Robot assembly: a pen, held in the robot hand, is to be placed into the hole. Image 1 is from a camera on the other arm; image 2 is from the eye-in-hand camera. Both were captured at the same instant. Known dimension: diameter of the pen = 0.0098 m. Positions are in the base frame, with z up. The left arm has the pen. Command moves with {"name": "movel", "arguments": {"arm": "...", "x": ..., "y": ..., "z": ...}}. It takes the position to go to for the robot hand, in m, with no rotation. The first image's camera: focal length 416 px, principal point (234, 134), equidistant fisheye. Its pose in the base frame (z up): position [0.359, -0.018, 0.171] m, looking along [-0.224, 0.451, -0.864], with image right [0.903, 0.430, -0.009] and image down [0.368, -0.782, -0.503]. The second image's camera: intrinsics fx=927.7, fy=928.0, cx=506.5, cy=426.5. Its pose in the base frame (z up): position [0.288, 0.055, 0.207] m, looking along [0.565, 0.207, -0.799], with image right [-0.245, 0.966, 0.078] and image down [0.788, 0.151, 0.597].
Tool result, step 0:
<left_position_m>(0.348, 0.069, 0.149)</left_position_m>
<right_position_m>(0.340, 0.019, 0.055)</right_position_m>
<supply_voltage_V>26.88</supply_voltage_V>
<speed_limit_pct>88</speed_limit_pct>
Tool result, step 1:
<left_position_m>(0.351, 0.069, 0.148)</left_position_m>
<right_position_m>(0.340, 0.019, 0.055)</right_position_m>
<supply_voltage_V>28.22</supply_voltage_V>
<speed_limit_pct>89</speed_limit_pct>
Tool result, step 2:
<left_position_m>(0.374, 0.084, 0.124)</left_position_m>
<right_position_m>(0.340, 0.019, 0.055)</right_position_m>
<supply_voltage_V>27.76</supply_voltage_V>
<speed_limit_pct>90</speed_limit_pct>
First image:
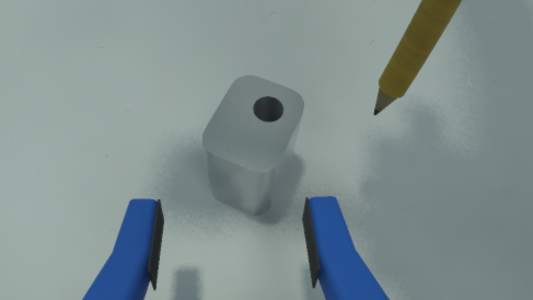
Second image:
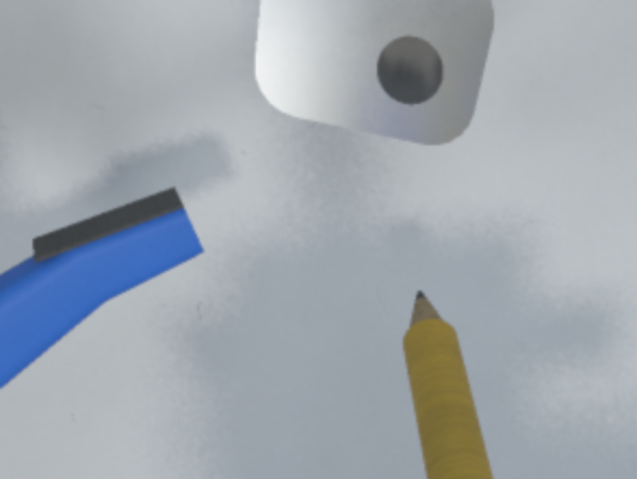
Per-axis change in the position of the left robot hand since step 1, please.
(0.023, 0.015, -0.024)
